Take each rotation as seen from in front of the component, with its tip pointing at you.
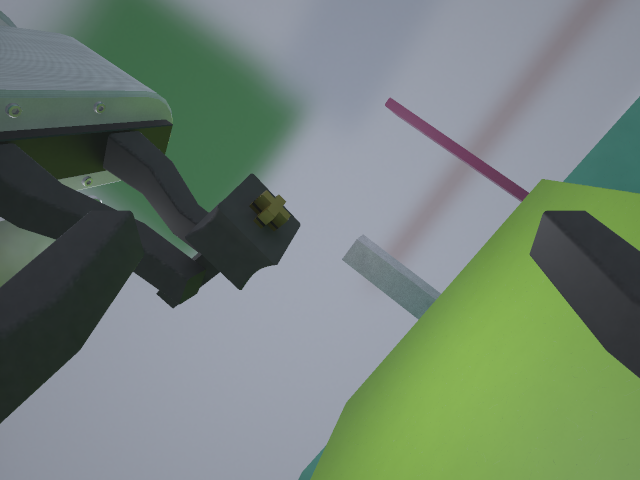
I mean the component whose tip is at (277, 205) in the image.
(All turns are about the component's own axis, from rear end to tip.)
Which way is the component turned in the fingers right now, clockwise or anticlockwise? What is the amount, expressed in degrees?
anticlockwise, 15.0°
